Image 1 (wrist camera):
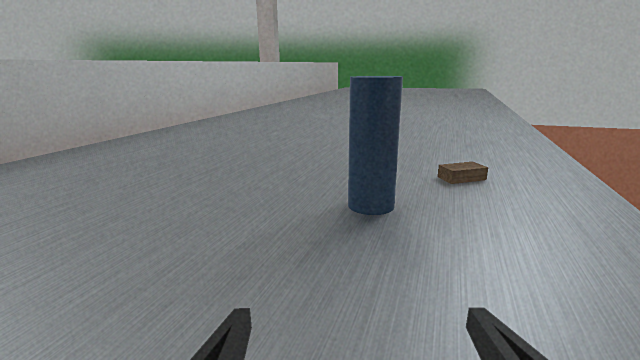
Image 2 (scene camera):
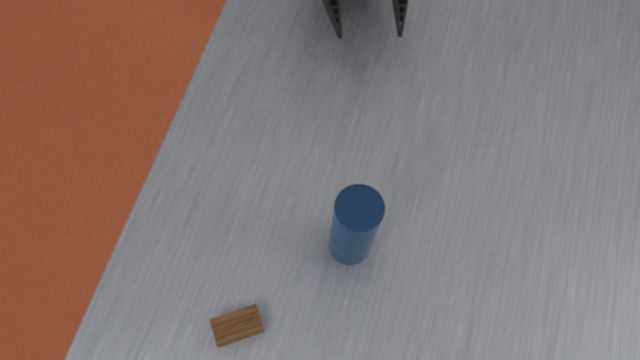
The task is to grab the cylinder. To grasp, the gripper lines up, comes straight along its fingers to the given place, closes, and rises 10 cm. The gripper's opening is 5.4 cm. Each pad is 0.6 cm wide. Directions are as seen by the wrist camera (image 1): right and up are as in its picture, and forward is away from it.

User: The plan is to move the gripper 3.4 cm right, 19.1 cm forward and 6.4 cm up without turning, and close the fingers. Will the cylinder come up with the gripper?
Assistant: Yes.
